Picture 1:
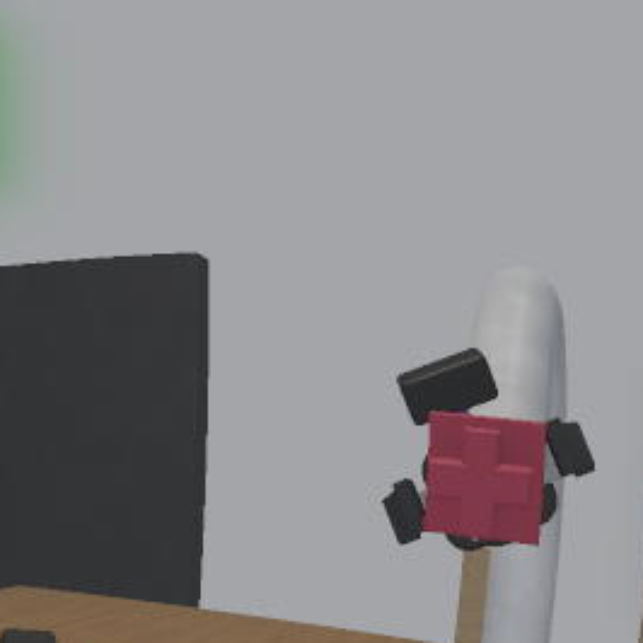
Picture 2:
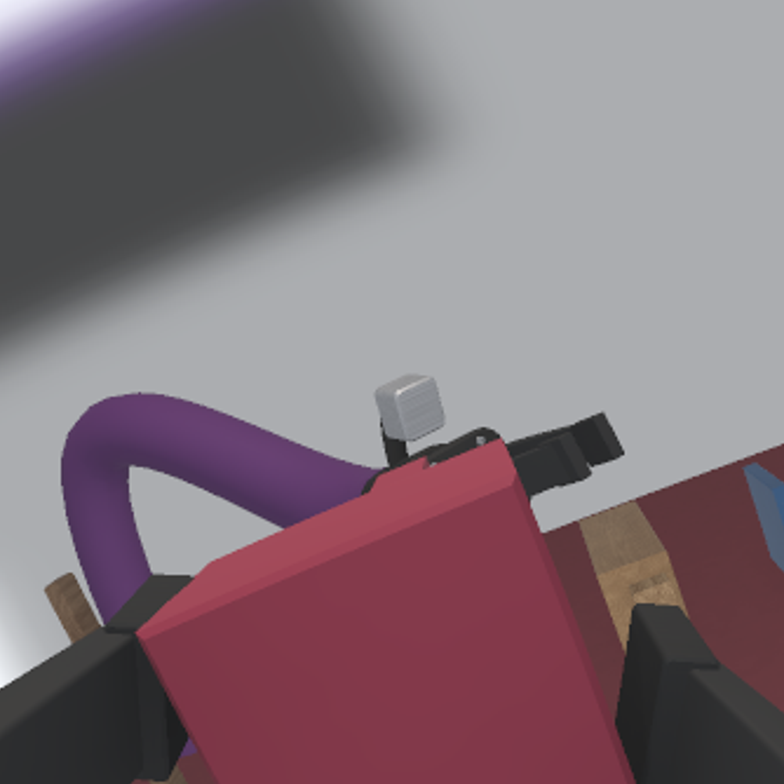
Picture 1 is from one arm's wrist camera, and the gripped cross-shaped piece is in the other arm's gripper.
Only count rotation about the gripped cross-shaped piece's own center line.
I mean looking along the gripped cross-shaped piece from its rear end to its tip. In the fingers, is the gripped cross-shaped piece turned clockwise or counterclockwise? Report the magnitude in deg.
26° counterclockwise
